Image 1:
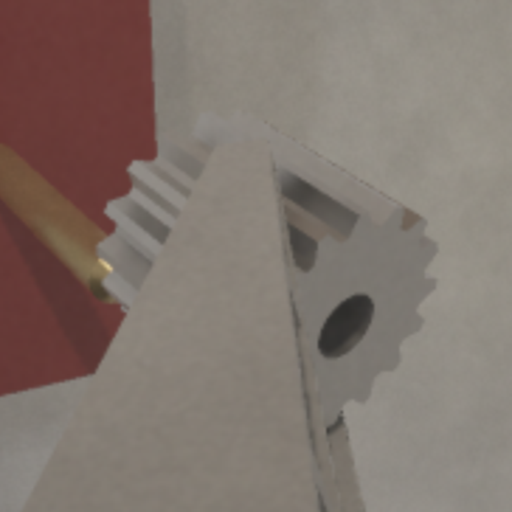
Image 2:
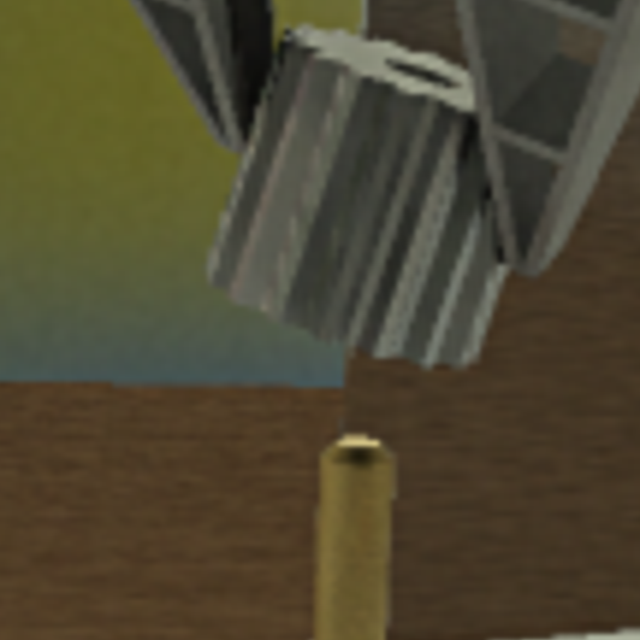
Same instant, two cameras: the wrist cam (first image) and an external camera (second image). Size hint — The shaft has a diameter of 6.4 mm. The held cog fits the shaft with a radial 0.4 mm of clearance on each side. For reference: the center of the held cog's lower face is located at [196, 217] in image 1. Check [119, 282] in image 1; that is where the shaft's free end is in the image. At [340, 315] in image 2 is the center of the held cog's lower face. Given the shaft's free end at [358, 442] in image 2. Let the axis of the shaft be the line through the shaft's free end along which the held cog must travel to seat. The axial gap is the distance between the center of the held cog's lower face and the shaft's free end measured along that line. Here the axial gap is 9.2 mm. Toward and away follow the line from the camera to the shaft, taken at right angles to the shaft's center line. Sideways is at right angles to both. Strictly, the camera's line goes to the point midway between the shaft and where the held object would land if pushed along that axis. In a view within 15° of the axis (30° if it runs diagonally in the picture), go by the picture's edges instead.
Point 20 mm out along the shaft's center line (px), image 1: [198, 354]
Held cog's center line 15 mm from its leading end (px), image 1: [289, 285]
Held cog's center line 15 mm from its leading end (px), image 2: [393, 159]
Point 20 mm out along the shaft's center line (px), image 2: [368, 218]
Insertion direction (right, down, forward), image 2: [-0.06, 0.99, 0.15]
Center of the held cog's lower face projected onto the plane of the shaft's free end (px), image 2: [336, 414]
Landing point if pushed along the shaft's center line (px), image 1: [160, 191]

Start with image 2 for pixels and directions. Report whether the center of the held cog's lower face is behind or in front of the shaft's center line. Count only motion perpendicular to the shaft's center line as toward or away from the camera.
Behind

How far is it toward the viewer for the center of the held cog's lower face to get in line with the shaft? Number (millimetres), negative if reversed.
11

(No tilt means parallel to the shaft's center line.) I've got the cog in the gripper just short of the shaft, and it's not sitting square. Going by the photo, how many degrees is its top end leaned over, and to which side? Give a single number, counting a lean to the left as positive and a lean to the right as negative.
-16°

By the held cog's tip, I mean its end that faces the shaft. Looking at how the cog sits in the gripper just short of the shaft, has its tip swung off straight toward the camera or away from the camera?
Its tip has swung 2° away from the camera.

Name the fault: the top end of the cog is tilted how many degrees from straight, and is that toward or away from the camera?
2 degrees toward the camera
